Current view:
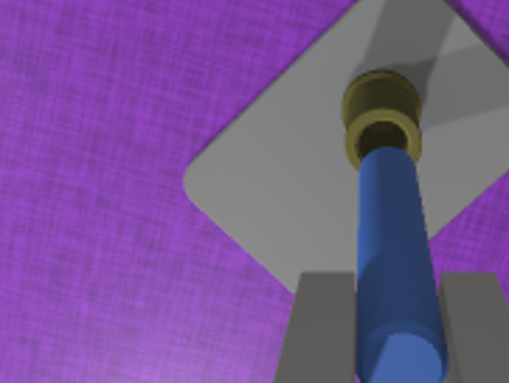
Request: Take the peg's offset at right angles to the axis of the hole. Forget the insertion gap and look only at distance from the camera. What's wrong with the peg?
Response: Too close to the camera.
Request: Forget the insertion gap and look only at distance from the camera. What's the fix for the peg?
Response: Move it away from the camera.
